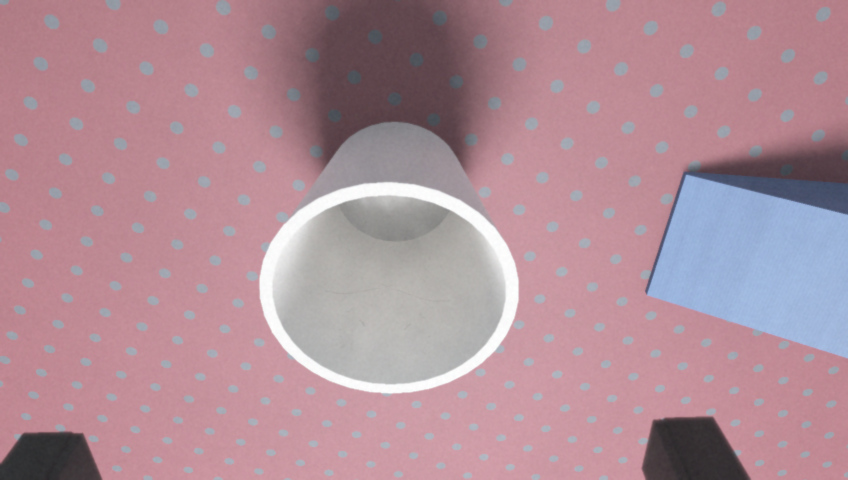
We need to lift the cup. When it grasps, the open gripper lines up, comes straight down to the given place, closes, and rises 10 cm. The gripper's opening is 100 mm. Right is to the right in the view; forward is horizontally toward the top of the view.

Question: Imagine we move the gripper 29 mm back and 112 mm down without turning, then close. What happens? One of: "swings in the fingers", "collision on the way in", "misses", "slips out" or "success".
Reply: success

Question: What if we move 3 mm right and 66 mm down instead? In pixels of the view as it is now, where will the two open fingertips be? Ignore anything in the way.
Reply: (209, 257) and (582, 249)

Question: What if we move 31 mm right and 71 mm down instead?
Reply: (317, 248) and (680, 240)

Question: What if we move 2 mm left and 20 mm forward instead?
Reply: (50, 373) and (656, 359)
